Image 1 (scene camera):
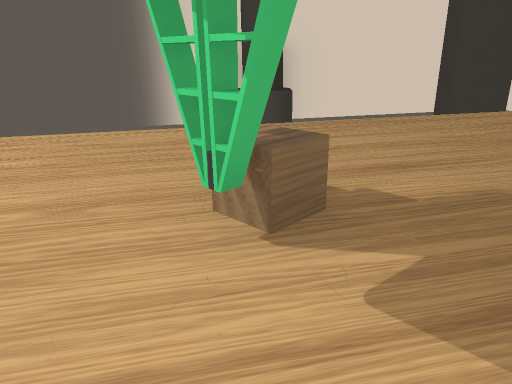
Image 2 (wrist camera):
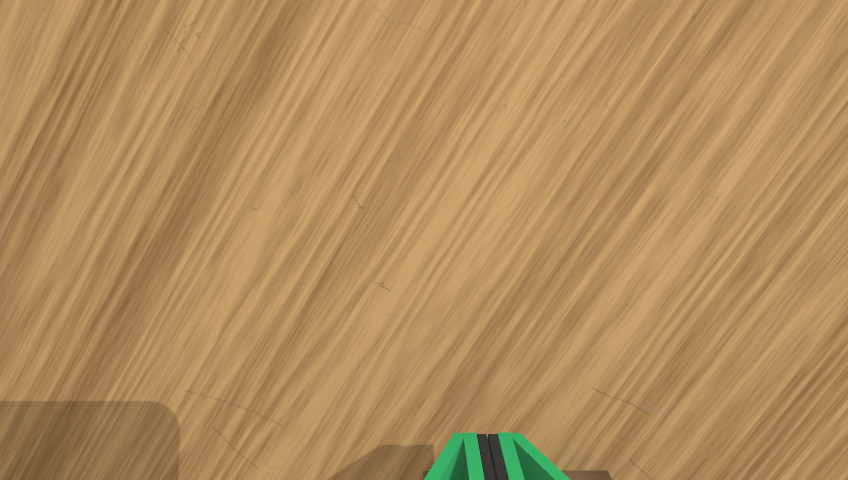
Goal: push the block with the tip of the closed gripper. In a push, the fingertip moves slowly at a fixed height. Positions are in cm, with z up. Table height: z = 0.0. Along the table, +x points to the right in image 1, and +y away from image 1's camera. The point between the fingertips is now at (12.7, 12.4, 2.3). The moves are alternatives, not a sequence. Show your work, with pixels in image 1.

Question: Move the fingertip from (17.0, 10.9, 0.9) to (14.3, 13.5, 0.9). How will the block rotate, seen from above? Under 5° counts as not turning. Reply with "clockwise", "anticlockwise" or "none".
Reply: Center of mass: (269, 173)
Path: (336, 236) to (263, 209)
Looking along the push, its line passes 1.8 cm left of the center of mass.
Pushing on the left turns it clockwise.
Answer: clockwise

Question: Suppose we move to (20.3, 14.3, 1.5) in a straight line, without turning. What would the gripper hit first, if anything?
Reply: Path of the gripper's tip: (222, 186) to (397, 188)
Height above the table: 2.3 cm to 1.5 cm
After 1.3 cm, a finger hits the block at (271, 149).
Answer: The block
